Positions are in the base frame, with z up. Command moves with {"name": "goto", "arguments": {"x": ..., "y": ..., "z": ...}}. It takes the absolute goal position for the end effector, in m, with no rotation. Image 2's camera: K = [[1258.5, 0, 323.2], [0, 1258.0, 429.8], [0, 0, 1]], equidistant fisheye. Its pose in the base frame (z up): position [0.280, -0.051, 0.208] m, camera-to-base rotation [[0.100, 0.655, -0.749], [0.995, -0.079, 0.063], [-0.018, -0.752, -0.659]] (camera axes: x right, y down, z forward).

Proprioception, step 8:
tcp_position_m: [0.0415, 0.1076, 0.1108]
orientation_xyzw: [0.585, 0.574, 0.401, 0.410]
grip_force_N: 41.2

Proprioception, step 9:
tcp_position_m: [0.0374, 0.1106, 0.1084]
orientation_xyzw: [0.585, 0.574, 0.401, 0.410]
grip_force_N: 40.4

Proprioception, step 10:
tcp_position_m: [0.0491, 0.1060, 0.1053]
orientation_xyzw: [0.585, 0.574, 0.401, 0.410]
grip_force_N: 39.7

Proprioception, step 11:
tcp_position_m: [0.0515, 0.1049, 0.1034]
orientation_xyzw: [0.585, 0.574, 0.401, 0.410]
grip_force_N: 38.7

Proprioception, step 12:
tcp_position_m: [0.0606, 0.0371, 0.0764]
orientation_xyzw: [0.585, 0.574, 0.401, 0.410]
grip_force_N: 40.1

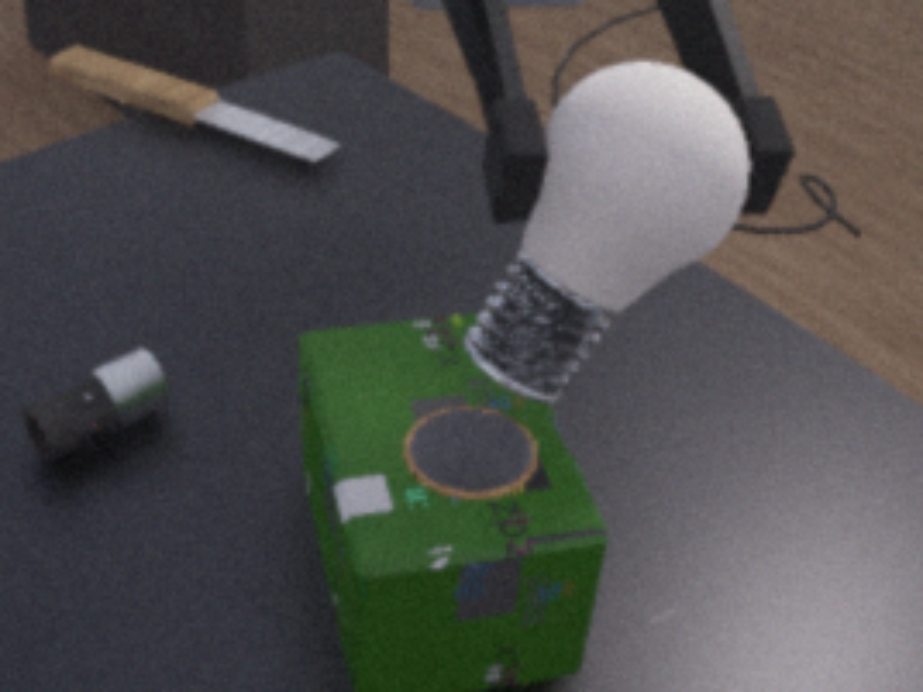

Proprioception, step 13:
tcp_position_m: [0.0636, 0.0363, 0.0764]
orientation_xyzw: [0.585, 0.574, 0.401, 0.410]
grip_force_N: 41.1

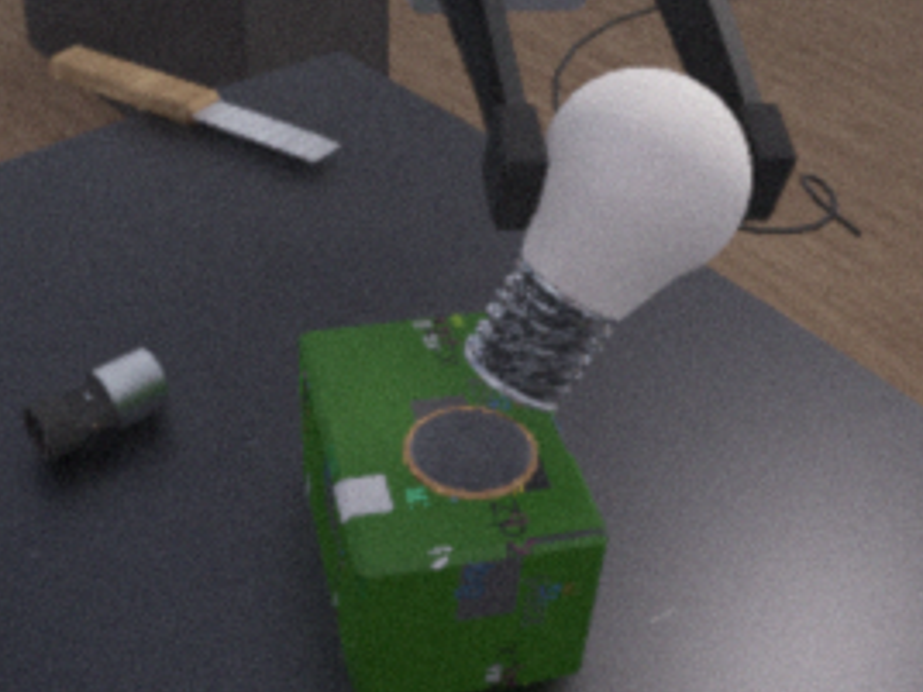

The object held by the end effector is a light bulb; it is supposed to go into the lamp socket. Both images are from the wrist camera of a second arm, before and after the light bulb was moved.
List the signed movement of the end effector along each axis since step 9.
[0.0262, -0.0743, -0.0320]

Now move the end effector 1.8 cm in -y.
{"name": "goto", "arguments": {"x": 0.0636, "y": 0.0183, "z": 0.0764}}
